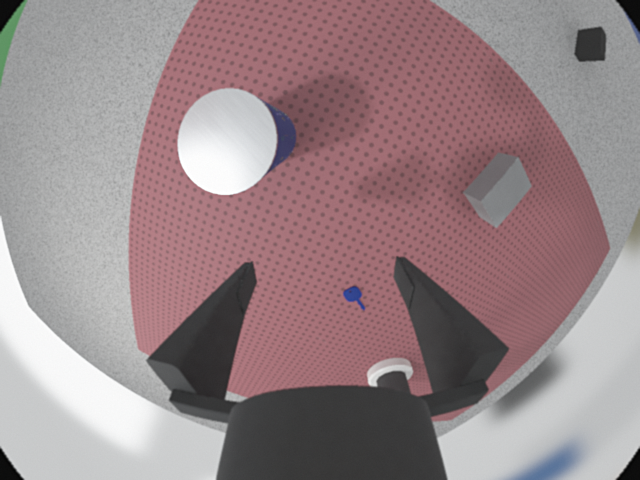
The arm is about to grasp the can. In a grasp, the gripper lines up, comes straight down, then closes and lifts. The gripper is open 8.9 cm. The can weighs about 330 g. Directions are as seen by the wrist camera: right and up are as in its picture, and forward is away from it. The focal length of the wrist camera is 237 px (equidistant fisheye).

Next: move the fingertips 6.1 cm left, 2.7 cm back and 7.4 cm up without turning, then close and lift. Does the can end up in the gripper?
No.

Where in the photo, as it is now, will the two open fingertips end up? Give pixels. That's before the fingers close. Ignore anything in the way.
[160, 155] and [295, 134]

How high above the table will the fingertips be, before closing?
12.8 cm
